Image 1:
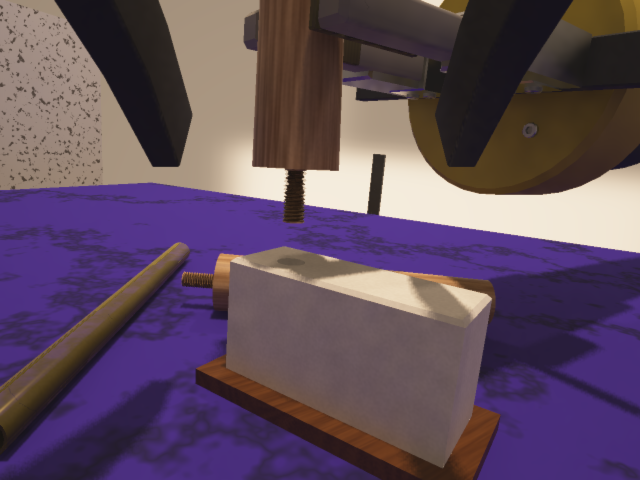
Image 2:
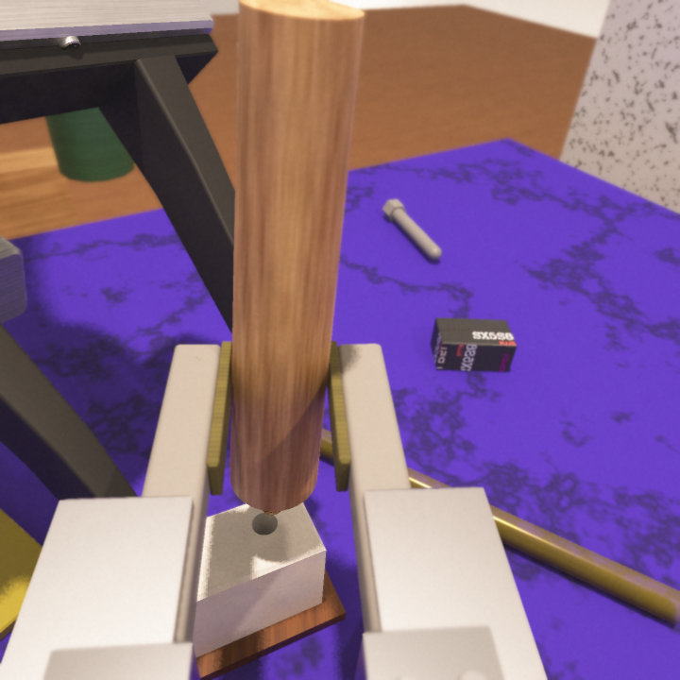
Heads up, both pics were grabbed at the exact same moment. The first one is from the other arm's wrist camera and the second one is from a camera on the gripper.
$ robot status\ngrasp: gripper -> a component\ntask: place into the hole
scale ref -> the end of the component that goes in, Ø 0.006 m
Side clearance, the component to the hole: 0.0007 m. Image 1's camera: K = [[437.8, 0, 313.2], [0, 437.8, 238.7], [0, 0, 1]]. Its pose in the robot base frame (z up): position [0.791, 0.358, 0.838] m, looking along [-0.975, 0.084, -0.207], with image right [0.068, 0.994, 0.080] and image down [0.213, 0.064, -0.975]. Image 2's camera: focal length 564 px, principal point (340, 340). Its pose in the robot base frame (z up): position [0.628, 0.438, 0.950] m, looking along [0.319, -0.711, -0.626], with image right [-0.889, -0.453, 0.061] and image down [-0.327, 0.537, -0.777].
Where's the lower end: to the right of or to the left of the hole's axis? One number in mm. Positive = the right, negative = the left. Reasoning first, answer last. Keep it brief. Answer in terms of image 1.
Lower end at (293, 222), hole at (291, 261)
Gap along the axis ≈ 10.1 mm
Pushed straight in, it lands at (290, 259)
Its miss has a component of 0.5 px to the left
Scale that way ≈ 3.8 px/mm
Offset = 0.5 / 3.8 = 0.1 mm
Answer: -0.1

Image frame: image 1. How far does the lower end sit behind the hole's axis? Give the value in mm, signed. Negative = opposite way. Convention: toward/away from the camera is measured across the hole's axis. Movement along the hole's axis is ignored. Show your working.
Image 1: lower end at (293, 222), hole at (291, 261)
Image 2: lower end at (272, 506), hole at (264, 523)
Let g be the gap along the axis, d the offset away from image 1's camera, and s the offset to the right in image 1
s ≈ -0.1 mm
In image 1 it looks 10.4 mm out along the axis: 0.97 g + 0.26 d = 10.4
In image 2 it looks 2.1 mm across the axis (right is positive): 0.8 d - 0.6 s = 2.1
Solving: g = 10.0 mm, d = 2.6 mm
Answer: 2.6

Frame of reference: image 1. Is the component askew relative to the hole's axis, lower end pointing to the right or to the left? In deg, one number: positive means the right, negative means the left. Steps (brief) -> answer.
Lower end at (293, 222)
30 mm back along its center line: (298, 103)
If it were straight, that would be at (301, 102)
The difference has a component of 3.6 px to the left
At about 4.03 px/mm, that's 3.6 / 4.03 = 0.9 mm
Its back end leans asin(0.9 / 30) = 2° that way, so its lower end points to the right
Answer: 2

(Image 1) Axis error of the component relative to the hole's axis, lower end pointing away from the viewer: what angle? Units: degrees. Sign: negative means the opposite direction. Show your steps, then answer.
If it were straight, the component would be seen about 80° from end-on
It's seen about 82° from end-on
Its back end leans 82 - 80 = 2° away from the viewer, so its lower end points toward the viewer
Answer: -2
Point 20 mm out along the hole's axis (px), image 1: (296, 185)
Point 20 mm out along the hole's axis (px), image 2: (263, 479)
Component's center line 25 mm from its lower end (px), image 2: (275, 445)
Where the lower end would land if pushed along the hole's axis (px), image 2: (272, 527)
